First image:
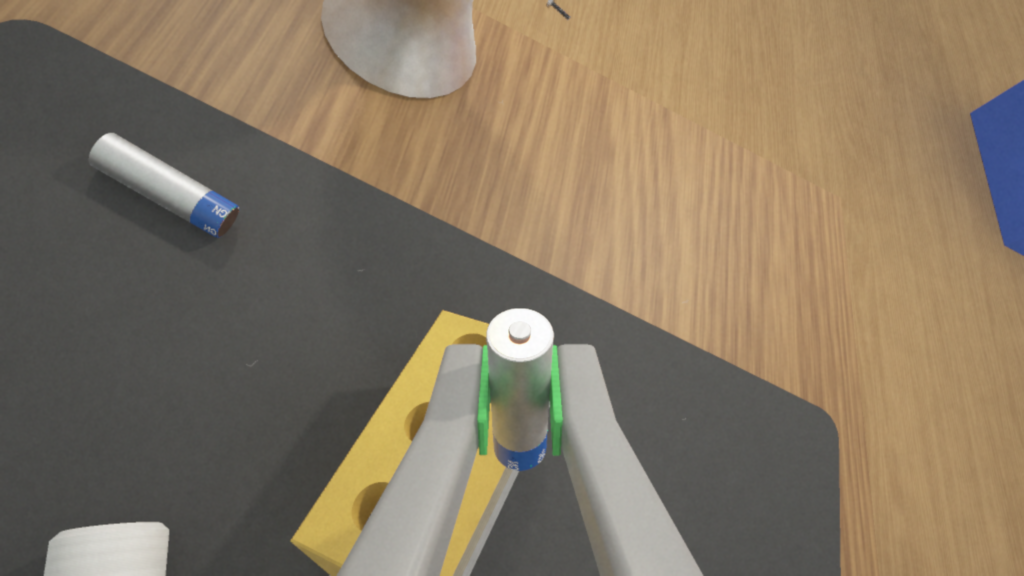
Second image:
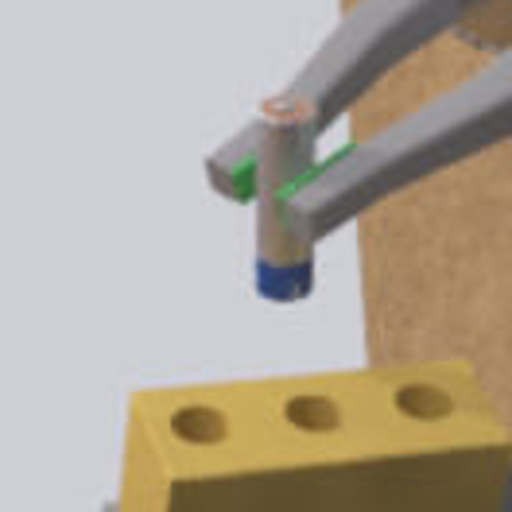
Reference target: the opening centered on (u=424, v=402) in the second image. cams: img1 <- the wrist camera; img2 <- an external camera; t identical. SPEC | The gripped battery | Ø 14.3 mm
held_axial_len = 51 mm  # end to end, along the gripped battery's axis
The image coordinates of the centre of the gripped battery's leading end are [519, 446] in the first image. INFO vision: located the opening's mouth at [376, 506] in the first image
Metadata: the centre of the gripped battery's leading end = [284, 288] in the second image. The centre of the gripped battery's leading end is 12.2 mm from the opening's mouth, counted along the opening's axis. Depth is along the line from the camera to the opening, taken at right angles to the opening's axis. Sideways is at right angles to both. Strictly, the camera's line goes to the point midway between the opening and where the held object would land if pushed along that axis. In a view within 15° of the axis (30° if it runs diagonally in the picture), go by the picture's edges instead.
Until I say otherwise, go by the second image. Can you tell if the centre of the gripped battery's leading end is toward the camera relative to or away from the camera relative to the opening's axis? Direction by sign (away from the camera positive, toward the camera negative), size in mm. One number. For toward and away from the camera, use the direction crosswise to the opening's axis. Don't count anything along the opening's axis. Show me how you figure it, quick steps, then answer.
The second image: leading end at [284, 288], opening at [424, 402]
The first image: leading end at [519, 446], opening at [376, 506]
Let g be the gap along the axis, d the offset away from the second image's camera, and s the offset to the right in the second image
s ≈ -38.5 mm
In the second image it looks 21.2 mm out along the axis: 0.8 g + 0.6 d + 0.02 s = 21.2
In the first image it looks -13.2 mm out along the axis: 0.49 g - 0.87 d + 0.04 s = -13.2
Solving: g = 12.2 mm, d = 20.3 mm
So: +20.3

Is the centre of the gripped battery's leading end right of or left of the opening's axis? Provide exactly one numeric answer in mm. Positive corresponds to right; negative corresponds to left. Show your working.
Leading end at [284, 288], opening at [424, 402]
Gap along the axis ≈ 12.2 mm
Pushed straight in, it lands at [278, 327]
Its miss has a component of 156.4 px left
Scale that way ≈ 4.06 px/mm
Offset = 156.4 / 4.06 = 38.5 mm
So: -38.5

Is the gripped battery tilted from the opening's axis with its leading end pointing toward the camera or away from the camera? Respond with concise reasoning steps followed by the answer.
If it were straight, the gripped battery would be seen about 55° from end-on
It's seen about 59° from end-on
Its tail end leans 59 - 55 = 4° away from the camera, so its leading end points toward the camera
So: toward
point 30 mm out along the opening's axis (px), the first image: [339, 459]
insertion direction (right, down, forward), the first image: [0.14, 0.66, 0.74]
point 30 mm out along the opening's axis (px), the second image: [442, 304]
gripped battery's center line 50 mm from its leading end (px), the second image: [286, 107]
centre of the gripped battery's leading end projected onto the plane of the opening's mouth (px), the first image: [525, 466]
